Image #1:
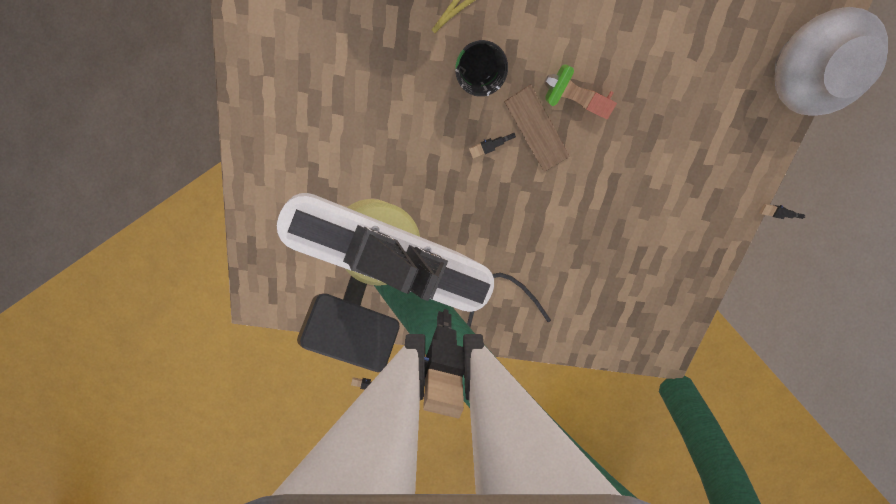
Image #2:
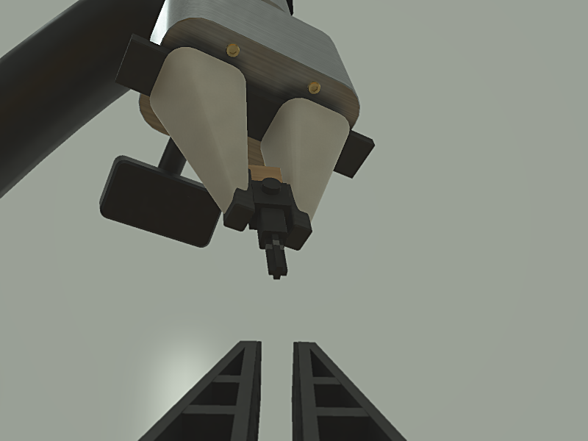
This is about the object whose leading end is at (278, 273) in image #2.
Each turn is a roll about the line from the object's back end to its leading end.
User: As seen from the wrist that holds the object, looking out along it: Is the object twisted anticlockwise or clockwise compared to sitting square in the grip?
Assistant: clockwise
